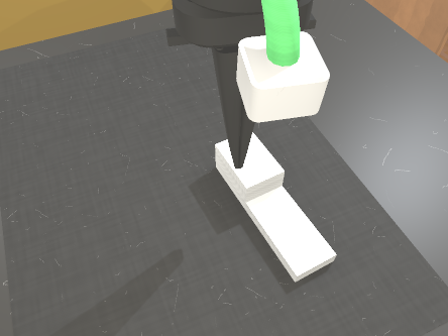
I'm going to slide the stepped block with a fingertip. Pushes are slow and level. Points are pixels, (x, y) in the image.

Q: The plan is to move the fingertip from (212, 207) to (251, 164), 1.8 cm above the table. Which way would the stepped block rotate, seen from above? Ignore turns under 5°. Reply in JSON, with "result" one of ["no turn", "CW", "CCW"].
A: {"result": "CW"}
